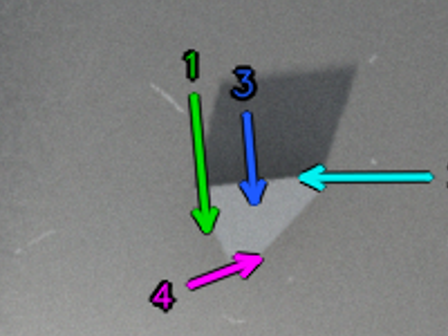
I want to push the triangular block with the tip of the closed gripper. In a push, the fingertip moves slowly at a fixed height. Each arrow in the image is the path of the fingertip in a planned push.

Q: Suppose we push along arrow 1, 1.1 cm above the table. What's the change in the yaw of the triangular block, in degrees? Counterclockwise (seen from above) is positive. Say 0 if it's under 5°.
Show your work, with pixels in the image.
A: The push goes from [193, 96] to [206, 229].
In the image, it goes mostly down.
The center of mass is at [253, 212].
The push's line passes left of the center of mass.
Pushing down, left of the center of mass, turns it counterclockwise.
Answer: 41
